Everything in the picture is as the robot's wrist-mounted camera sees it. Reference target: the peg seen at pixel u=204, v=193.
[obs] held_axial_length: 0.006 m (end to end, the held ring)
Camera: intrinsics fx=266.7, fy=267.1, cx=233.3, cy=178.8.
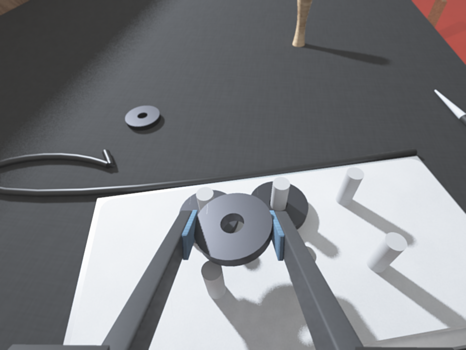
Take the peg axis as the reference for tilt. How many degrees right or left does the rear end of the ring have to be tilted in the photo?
7° right.
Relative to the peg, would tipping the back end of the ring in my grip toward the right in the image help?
Yes
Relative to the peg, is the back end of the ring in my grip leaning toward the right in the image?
No
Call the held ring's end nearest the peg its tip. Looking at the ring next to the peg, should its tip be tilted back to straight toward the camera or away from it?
Its tip should be tilted back away from the camera.
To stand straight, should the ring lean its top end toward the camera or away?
toward
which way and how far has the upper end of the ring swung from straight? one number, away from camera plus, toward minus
+5°
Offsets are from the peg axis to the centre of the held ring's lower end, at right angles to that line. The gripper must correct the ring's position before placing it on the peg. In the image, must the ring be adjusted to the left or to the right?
To the left
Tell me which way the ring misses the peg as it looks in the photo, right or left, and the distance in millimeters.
Right, 11.8 millimeters
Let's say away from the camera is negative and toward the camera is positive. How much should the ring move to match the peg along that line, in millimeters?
-27.0 mm
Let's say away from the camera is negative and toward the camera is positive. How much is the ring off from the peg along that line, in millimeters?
+27.0 mm
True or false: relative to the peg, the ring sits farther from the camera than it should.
False
